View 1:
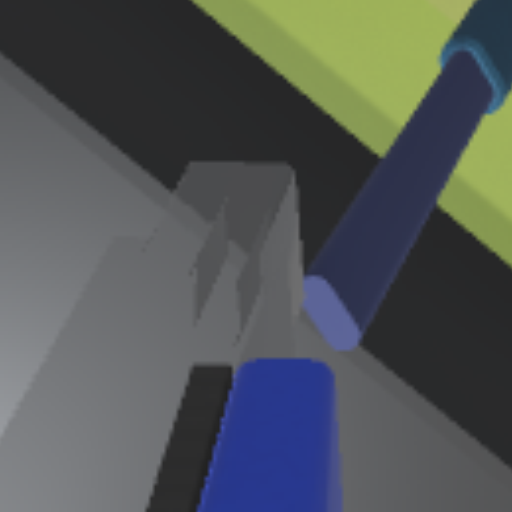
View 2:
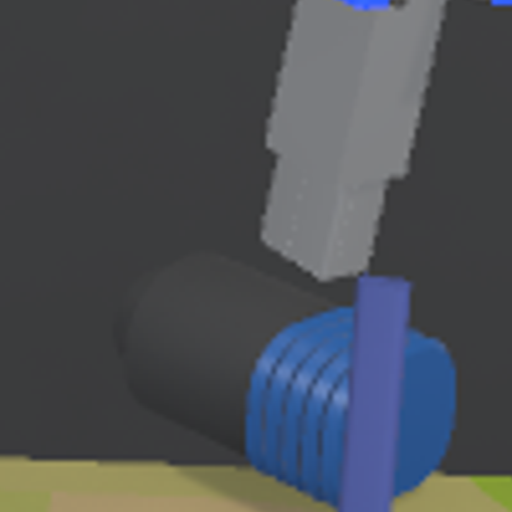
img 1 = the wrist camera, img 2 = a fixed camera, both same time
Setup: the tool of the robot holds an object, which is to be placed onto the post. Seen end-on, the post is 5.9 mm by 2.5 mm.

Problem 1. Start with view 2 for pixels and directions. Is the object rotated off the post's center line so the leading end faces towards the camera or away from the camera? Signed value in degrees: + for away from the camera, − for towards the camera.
+3
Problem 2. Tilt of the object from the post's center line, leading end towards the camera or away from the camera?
away
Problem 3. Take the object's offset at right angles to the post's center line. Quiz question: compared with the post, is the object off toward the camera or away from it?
Away from it
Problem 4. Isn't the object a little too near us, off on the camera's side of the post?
No
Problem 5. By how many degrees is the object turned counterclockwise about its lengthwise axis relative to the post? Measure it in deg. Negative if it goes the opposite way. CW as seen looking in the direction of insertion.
-32
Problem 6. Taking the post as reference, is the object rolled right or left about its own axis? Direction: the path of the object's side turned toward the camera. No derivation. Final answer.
left
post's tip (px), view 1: (328, 313)
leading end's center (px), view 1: (248, 230)
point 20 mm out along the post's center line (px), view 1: (246, 449)
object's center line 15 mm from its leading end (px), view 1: (194, 353)
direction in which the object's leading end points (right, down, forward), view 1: [0.10, -0.51, 0.86]
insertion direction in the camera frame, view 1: [0.15, -0.38, 0.91]
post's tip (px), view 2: (384, 281)
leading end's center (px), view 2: (312, 256)
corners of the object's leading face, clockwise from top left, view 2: (257, 240), (303, 230), (368, 271), (321, 282)
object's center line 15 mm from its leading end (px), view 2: (342, 128)
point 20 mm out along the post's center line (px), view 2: (399, 103)
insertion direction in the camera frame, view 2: [-0.09, 0.99, 0.14]
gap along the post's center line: 1.9 mm
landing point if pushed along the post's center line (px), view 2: (311, 272)
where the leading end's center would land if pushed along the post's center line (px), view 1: (256, 220)
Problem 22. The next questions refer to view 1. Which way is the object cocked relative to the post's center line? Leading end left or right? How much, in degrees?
3° left
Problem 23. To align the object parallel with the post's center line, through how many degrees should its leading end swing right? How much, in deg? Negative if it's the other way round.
+3
